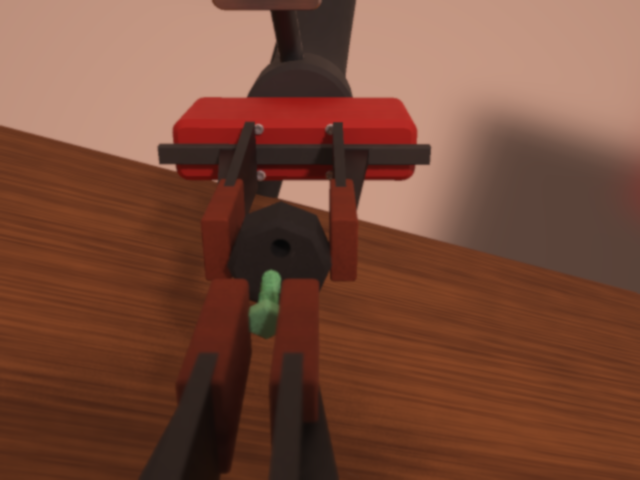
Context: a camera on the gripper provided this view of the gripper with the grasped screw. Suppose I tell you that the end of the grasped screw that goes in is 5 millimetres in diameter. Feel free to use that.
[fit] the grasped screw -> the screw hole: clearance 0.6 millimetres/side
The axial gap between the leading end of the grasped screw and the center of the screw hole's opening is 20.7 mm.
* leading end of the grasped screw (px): (271, 278)
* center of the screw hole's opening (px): (280, 248)
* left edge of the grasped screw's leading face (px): (262, 277)
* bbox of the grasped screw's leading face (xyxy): [262, 270, 280, 286]
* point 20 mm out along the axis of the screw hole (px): (275, 279)
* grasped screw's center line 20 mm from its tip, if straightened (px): (265, 316)
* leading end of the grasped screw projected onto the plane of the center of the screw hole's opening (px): (276, 246)
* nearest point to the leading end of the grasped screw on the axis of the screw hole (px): (275, 280)
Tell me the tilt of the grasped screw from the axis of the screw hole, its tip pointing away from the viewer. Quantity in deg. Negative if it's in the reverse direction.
1
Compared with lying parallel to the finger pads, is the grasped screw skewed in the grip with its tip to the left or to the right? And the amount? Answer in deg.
left, 1°
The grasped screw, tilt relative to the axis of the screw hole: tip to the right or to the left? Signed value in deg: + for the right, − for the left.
-1
